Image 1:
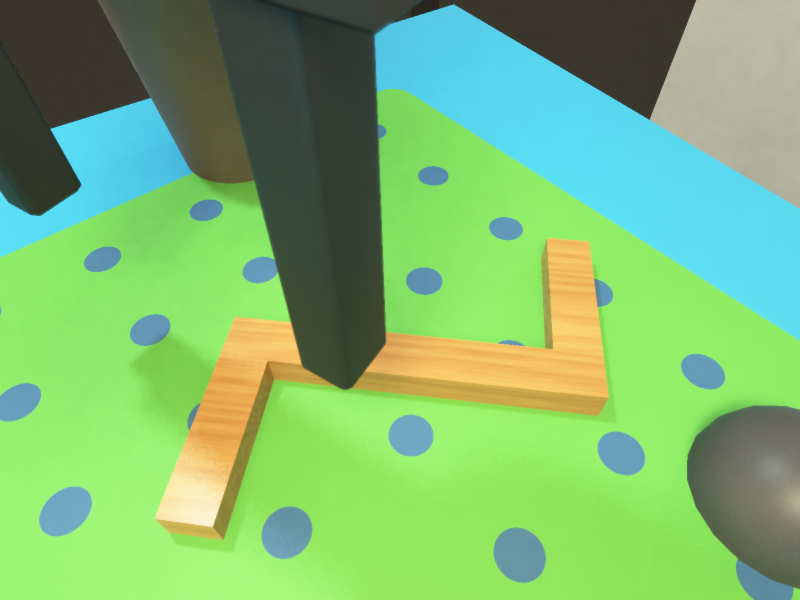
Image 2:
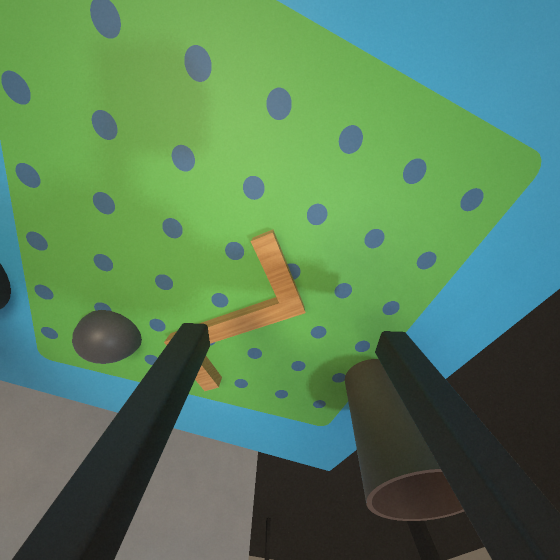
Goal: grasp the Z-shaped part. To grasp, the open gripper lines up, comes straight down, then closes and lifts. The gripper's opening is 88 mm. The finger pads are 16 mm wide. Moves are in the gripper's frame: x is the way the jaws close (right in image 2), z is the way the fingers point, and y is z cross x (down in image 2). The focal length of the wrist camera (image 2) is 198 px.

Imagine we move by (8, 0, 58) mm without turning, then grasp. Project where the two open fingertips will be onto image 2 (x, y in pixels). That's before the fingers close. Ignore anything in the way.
(243, 285) and (354, 289)

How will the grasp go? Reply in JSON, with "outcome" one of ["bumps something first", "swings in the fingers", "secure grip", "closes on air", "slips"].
{"outcome": "secure grip"}

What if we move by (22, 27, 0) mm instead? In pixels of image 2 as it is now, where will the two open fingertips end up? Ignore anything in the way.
(251, 370) and (401, 376)

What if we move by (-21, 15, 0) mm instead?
(174, 353) and (332, 359)

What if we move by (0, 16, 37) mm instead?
(229, 316) and (348, 321)

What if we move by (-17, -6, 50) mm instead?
(208, 281) and (327, 286)

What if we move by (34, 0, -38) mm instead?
(272, 409) and (516, 418)

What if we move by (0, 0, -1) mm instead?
(209, 334) and (376, 341)

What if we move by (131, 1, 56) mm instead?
(399, 293) and (508, 298)

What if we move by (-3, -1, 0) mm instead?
(204, 331) and (371, 338)
